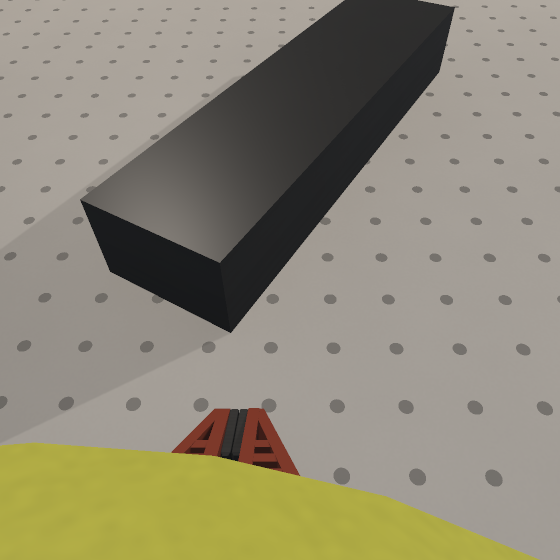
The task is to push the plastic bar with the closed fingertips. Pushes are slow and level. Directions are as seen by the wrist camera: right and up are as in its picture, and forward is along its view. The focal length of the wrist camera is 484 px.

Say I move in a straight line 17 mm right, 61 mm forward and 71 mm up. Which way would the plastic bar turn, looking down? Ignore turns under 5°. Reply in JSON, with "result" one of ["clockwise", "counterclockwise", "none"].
{"result": "clockwise"}

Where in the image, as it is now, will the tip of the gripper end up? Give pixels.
[304, 159]
